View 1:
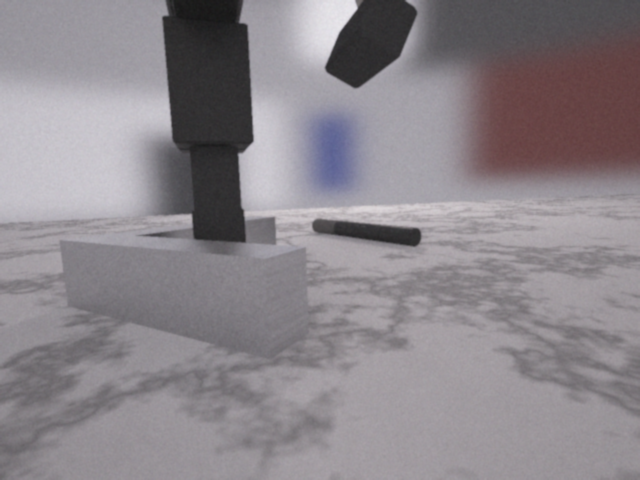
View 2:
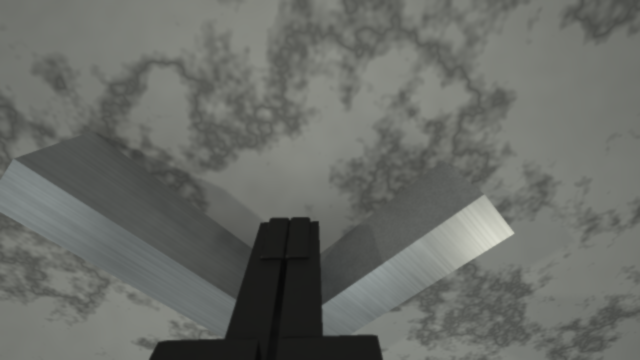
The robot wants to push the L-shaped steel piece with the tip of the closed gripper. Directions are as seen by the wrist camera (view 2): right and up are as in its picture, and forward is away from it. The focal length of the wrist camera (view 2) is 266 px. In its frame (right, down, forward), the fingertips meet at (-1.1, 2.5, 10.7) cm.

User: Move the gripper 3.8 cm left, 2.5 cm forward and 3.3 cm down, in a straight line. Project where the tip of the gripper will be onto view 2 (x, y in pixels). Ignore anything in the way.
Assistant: (220, 295)

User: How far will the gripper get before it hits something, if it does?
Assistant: About 1.5 cm

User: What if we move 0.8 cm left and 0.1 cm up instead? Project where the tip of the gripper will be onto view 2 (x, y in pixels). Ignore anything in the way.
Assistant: (272, 240)

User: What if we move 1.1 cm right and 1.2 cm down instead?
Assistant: (317, 270)
